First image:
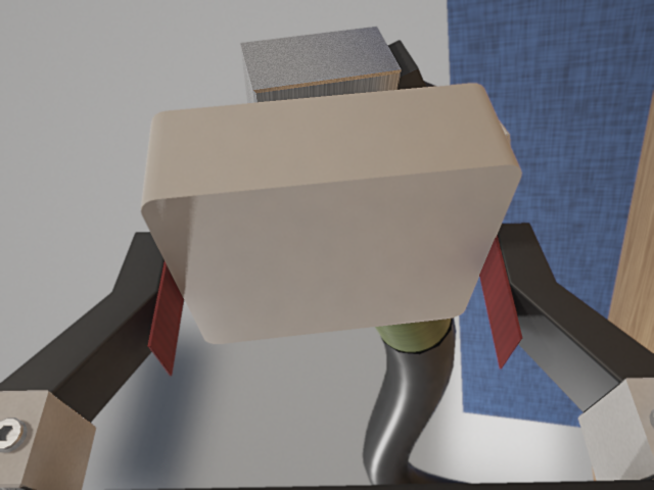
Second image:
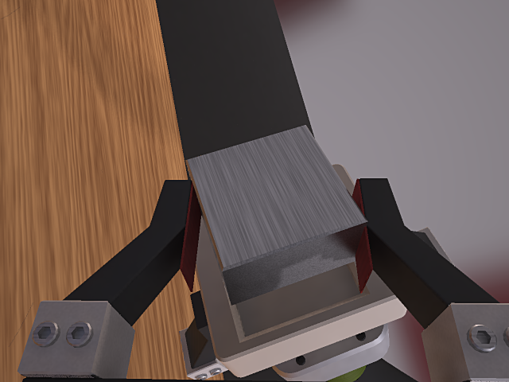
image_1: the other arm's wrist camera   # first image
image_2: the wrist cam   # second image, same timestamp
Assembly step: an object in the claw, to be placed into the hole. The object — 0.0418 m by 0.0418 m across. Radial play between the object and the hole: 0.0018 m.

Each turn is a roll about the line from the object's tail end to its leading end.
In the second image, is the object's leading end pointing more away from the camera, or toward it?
away
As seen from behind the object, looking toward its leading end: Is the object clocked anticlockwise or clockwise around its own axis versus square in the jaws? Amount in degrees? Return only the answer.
21° anticlockwise
